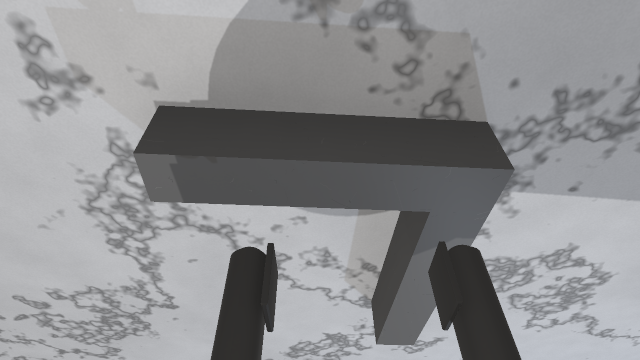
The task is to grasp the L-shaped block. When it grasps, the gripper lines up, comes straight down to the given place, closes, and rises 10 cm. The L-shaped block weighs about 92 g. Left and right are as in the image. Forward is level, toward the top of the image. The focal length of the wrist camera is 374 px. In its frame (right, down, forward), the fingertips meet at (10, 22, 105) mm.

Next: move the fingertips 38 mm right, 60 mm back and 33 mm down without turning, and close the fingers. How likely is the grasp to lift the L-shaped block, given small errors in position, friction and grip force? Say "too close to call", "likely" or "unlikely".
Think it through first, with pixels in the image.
Open fingertips: (374, 272) and (470, 271)
Their height above the table: 11 mm
Way in: clear.
The fingers overlap it by 13 mm from their tips.
Width at the pads: 19 mm
Once gripped, the pads press on it head-on.
Weight: about 92 g
Center of mass: (376, 222), 42 mm horizontally from the middle of where it's gripped
The pads can hold that.
Answer: likely

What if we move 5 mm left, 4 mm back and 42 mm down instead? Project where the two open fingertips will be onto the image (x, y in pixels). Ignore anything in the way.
(271, 167) and (391, 166)

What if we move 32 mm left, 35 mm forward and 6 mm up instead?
(102, 185) and (319, 183)
